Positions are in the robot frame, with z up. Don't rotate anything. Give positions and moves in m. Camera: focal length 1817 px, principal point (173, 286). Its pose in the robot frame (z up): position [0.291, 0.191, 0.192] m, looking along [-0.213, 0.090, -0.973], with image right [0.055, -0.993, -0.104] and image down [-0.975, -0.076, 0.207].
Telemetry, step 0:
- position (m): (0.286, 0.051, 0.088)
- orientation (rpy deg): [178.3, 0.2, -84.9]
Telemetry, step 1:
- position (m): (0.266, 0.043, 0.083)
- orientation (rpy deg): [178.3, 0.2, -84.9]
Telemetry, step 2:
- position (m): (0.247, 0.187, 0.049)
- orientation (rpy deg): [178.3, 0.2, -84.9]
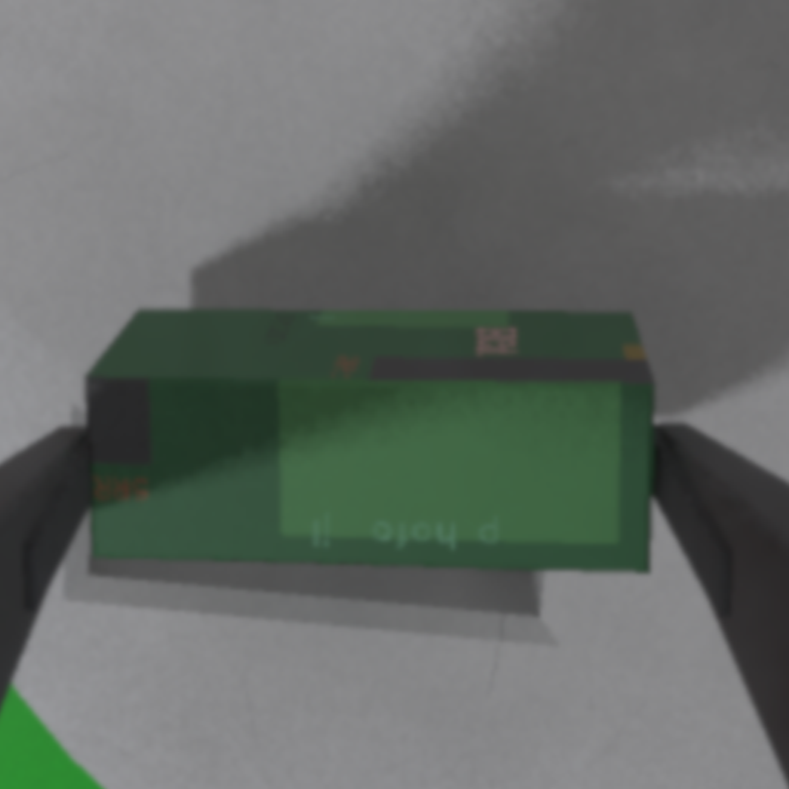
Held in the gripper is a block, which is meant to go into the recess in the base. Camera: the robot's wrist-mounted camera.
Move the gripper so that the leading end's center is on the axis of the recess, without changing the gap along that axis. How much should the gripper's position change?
(-0.016, 0.005, 0.000)

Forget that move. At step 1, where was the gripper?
(0.266, 0.043, 0.083)
